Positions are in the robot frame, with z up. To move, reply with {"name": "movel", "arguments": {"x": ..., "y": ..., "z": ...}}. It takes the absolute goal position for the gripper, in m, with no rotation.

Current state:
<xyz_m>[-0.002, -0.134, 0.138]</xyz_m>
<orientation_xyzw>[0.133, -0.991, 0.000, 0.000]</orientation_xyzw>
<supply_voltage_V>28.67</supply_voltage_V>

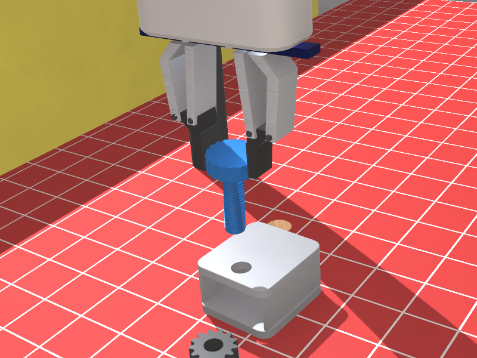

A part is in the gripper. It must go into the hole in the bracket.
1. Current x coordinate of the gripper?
-0.002
